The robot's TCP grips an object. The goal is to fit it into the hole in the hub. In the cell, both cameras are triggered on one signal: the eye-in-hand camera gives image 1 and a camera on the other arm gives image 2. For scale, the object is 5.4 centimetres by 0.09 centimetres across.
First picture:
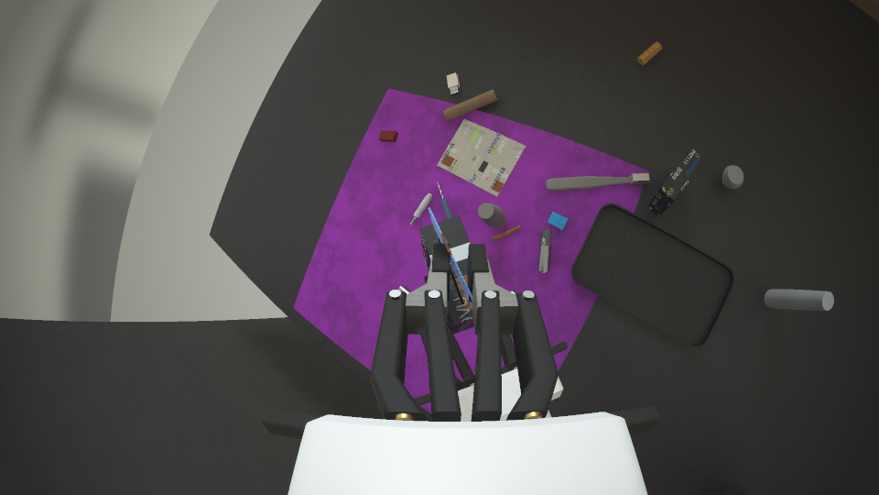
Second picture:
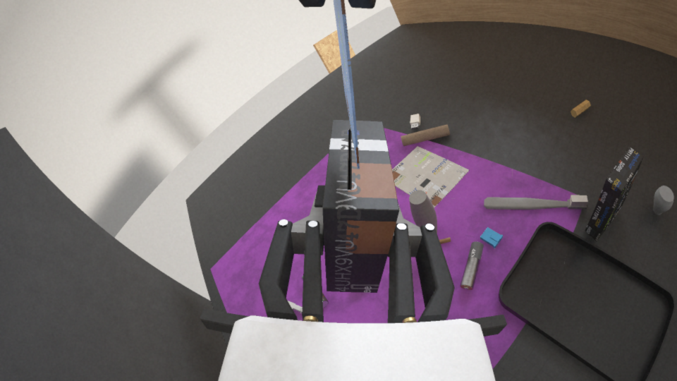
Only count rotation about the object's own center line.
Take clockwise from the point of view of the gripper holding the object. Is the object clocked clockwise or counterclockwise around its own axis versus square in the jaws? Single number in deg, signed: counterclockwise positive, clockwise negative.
+26

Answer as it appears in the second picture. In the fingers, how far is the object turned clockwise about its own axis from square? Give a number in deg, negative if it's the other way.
-26
